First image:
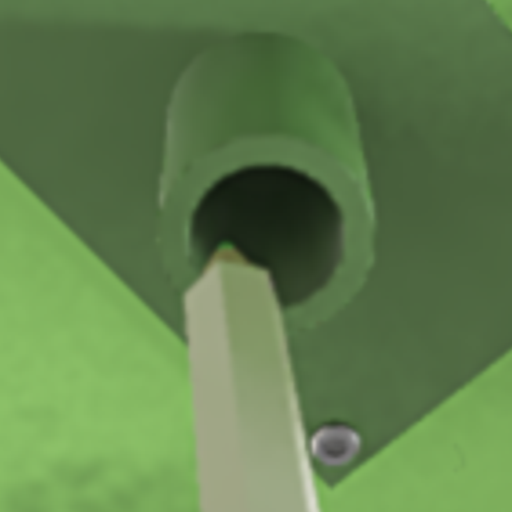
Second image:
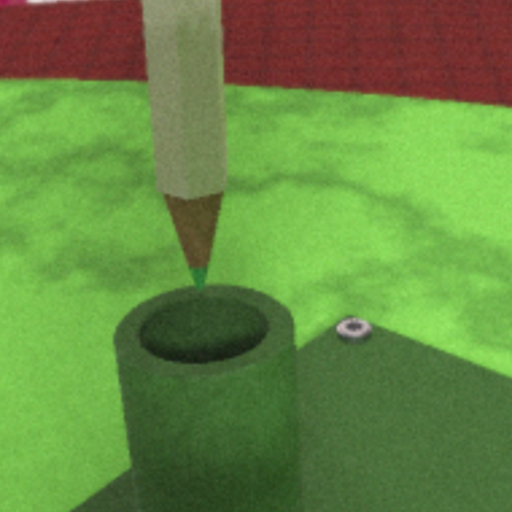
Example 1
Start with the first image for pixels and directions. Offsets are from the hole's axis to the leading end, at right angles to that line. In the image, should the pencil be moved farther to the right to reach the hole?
Yes

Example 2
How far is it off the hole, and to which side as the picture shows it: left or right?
4.4 mm to the left

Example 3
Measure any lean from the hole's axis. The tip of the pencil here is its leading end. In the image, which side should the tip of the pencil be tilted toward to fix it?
Right
